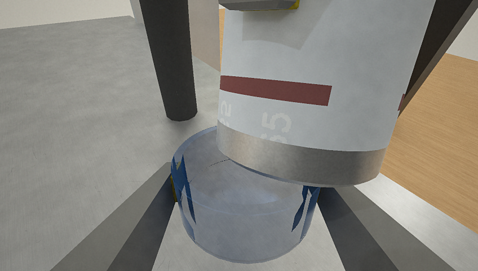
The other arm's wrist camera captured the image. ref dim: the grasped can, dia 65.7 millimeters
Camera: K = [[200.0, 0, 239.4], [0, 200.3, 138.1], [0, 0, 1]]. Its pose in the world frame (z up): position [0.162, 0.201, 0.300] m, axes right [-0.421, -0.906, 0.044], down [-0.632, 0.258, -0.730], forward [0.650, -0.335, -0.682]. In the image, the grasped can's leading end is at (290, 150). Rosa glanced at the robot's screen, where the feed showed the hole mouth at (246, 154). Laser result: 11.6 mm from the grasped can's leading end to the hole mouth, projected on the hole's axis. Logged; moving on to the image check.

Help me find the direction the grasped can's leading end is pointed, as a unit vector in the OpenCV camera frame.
[-0.10, 0.95, 0.28]
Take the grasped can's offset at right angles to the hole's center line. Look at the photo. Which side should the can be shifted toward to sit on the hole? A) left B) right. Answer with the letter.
A
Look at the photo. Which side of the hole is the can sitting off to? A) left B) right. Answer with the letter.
B
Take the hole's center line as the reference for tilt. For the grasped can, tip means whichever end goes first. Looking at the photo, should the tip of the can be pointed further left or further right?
It should be pointed further right.
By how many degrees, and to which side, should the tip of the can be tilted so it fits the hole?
3.4° to the right
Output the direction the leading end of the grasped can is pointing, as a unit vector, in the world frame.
[-0.38, 0.24, -0.89]
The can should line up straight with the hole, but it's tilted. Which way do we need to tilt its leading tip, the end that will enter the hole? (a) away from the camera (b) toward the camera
a
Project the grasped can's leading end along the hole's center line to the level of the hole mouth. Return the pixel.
(287, 171)
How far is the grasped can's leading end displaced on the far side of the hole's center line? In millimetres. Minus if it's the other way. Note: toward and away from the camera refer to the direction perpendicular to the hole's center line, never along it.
-11.0
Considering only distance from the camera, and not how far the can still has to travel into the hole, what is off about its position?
It is too close to the camera
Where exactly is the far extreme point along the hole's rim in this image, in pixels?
(253, 125)
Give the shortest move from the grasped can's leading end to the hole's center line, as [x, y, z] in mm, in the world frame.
[20.3, 11.0, -3.9]
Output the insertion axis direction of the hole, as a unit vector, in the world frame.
[-0.21, 0.05, -0.98]
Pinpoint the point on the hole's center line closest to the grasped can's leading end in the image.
(247, 135)
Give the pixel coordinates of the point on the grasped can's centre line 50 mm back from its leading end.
(313, 24)
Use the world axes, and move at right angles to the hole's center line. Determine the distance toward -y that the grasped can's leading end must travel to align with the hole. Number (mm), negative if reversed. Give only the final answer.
-11.0
